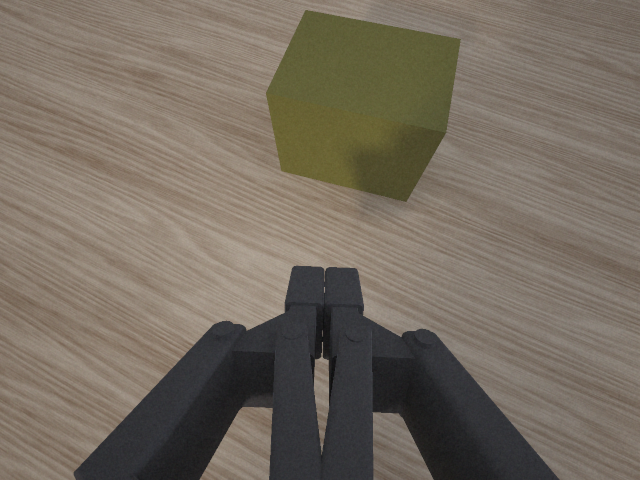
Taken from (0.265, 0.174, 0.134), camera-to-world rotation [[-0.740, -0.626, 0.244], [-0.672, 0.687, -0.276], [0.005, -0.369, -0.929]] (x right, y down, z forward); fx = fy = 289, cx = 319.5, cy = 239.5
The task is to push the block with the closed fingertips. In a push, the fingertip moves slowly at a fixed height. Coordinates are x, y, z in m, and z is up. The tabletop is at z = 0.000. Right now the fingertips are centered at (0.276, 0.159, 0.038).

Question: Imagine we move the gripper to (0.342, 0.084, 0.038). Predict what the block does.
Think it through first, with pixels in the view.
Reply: The push goes from (323, 293) to (326, 77).
In the view, it goes mostly up.
The center of mass is at (359, 113). Projected to the push's height, it's at (363, 91).
The push's line passes left of the center of mass.
Pushing up, left of the center of mass, turns it clockwise.
Answer: It slides, and turns clockwise by about 30° (seen from above).

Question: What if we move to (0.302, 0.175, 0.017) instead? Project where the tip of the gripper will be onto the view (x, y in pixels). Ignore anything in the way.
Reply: (250, 290)

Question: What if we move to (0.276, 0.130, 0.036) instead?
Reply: (377, 235)

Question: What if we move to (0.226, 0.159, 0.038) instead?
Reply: (453, 410)

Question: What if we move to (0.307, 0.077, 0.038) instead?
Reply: (395, 107)

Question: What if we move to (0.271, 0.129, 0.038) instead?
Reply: (391, 240)

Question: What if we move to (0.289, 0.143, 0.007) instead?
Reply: (324, 262)

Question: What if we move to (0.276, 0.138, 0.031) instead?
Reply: (360, 256)

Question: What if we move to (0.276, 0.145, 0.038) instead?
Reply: (350, 263)
